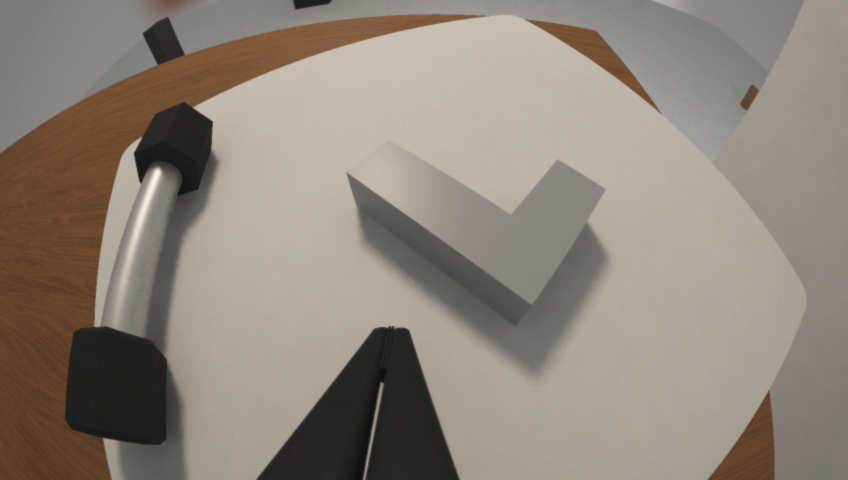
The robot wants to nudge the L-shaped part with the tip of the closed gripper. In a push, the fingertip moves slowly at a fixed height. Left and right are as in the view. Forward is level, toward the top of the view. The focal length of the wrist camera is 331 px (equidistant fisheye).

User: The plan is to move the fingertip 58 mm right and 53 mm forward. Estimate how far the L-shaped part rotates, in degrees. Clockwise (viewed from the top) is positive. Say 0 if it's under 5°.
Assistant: -41

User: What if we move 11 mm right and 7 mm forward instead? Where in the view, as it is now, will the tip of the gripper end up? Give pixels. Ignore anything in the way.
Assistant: (423, 313)

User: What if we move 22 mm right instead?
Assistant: (455, 332)

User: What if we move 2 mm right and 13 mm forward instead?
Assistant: (397, 299)

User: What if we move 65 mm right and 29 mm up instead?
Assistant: (600, 296)

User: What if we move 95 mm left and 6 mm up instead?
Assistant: (174, 312)
